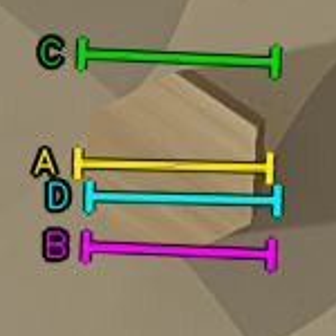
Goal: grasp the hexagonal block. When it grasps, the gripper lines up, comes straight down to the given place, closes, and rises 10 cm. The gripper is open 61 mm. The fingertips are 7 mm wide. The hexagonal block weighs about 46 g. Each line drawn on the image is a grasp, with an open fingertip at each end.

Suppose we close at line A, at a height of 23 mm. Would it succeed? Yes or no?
Yes
